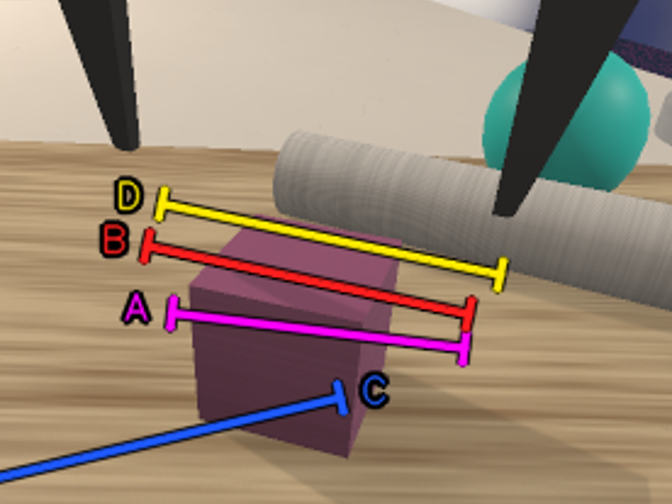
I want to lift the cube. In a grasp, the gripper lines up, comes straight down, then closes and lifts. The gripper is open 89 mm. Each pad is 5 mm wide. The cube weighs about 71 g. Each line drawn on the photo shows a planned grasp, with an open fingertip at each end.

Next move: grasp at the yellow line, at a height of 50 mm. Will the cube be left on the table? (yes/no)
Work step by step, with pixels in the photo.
Open fingertips: (161, 203) and (500, 274)
Way in: clear.
Between the pads: nothing. They close 7 mm short of it.
Answer: yes
